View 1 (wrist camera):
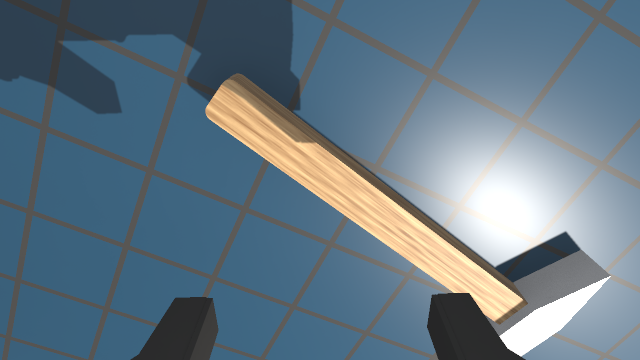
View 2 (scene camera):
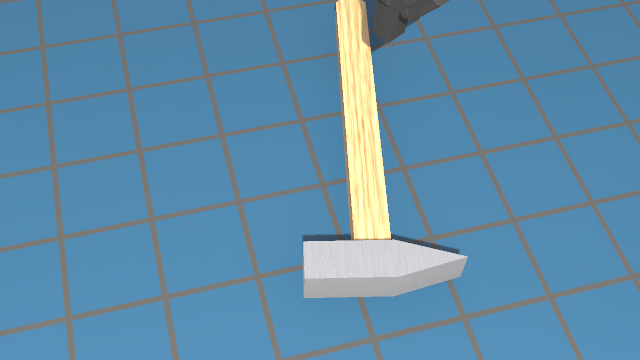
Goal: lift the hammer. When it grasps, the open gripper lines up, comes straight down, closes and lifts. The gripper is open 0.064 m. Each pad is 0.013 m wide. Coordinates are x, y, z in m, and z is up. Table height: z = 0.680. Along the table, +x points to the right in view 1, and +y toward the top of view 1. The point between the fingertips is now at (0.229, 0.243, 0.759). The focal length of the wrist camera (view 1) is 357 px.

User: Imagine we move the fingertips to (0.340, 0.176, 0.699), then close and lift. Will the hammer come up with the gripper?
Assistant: Yes
